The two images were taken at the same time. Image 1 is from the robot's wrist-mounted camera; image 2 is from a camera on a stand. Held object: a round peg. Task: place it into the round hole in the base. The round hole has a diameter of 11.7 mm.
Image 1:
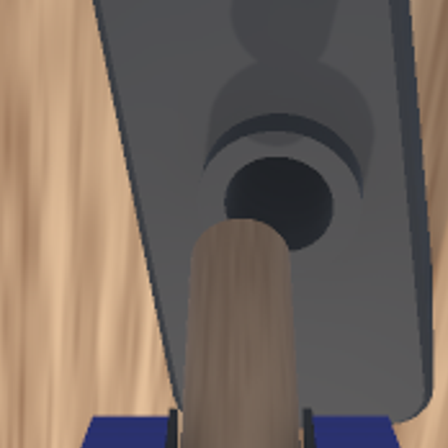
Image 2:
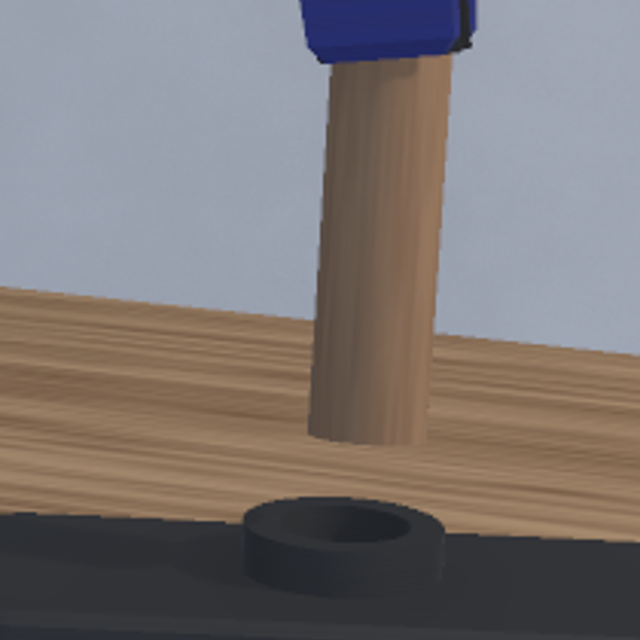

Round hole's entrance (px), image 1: [278, 205]
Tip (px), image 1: [240, 261]
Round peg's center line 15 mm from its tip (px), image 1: [240, 346]
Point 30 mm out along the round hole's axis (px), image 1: [249, 372]
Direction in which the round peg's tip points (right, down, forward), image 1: [0.00, -0.52, 0.85]
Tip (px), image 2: [367, 436]
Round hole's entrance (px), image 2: [344, 523]
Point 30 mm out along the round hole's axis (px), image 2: [363, 180]
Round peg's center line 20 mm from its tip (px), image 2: [382, 201]
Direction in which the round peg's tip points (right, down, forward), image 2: [-0.08, 0.98, 0.17]
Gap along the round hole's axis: 8.7 mm
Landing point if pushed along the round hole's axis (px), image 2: [361, 535]
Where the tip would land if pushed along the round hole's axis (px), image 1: [249, 218]
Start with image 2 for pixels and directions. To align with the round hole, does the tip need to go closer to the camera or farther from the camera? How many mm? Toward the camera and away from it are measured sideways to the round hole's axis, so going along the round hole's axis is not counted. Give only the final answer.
3.3 mm farther
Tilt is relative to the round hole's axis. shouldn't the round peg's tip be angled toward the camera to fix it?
no
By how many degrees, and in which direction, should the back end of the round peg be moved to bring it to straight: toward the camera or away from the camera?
6.3°, toward the camera
